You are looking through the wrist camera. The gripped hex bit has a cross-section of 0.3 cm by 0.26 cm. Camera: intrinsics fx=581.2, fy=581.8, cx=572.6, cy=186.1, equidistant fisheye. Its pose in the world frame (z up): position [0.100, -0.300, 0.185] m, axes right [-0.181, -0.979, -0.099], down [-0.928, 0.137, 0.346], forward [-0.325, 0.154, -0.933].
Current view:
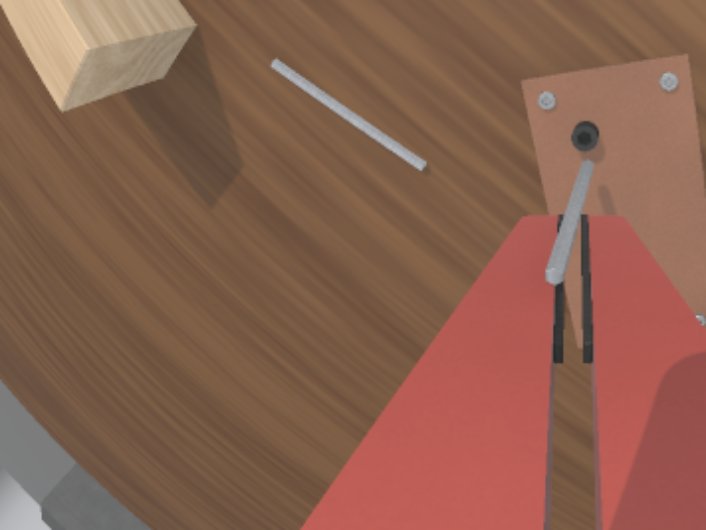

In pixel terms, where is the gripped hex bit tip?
(587, 165)

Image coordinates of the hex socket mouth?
(584, 138)

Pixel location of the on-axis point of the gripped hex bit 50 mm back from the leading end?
(555, 271)

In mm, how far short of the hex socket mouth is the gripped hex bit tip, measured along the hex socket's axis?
4.2 mm

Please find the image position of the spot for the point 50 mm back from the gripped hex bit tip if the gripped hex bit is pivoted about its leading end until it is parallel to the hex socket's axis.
(562, 271)

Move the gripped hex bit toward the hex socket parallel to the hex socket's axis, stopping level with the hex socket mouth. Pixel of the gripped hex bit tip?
(589, 159)

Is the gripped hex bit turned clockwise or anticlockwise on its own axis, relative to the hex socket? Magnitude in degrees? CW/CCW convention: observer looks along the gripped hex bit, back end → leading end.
Unclear from this view: probably between 26 degrees clockwise and 11 degrees anticlockwise. A closer look or another angle would help.

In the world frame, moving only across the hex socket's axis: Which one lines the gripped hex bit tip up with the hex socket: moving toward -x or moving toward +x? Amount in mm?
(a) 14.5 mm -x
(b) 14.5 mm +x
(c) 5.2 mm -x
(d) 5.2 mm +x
d

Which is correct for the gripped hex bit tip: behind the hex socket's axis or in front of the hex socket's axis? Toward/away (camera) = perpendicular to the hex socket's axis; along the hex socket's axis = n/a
behind

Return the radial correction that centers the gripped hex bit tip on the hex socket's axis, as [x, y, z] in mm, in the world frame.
[5.2, 0.2, 0.0]

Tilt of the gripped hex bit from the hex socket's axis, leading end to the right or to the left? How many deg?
right, 1 degree

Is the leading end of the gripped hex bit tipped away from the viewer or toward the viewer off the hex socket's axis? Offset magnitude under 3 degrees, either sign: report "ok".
ok

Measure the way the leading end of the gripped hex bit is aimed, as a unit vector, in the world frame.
[0.00, -0.02, -1.00]

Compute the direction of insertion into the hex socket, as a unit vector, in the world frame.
[0.00, 0.00, -1.00]
